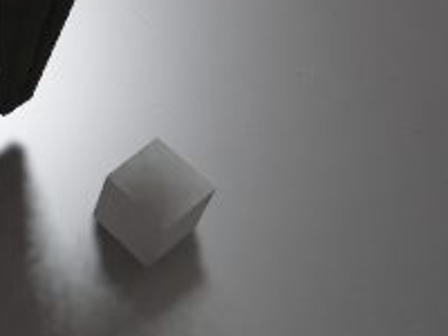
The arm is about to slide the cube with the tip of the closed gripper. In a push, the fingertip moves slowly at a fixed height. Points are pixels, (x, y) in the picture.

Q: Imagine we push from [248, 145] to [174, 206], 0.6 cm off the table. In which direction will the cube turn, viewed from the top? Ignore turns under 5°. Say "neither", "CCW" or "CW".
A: CW
